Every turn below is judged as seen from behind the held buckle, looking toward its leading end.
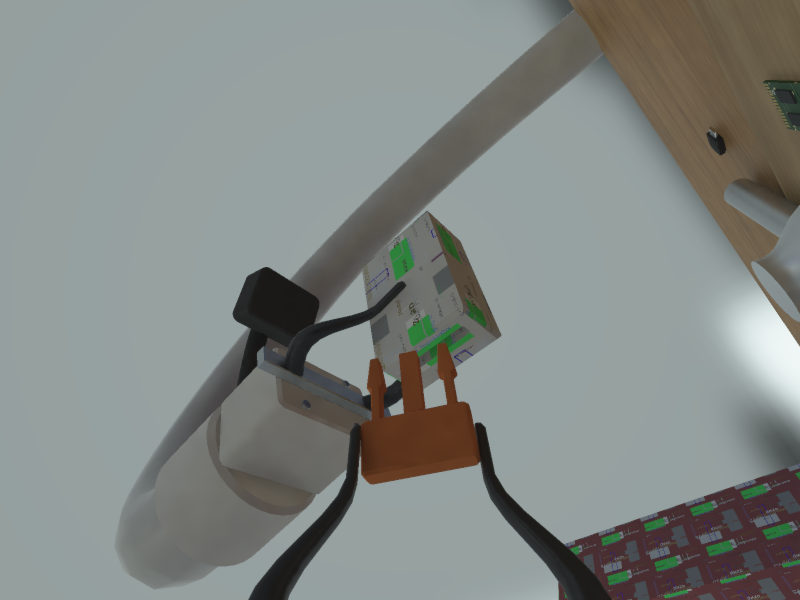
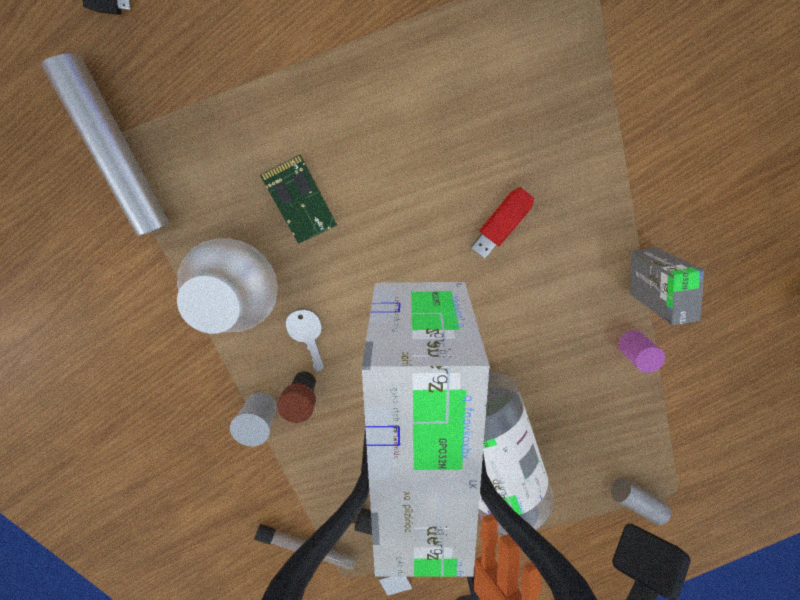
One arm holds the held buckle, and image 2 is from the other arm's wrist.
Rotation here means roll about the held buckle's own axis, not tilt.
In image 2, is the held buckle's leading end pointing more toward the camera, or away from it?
toward
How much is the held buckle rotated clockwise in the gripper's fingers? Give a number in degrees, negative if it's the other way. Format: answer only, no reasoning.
-13.9
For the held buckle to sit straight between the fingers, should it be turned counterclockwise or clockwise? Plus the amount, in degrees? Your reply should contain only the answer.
13.9° clockwise
